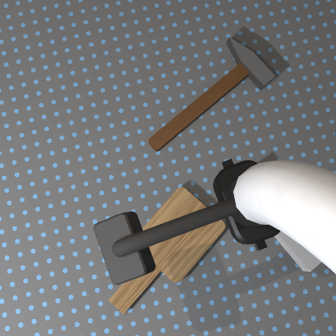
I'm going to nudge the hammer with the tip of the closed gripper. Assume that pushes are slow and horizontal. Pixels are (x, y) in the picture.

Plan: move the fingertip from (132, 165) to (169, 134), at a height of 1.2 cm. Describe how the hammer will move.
It slides along with almost no turn.
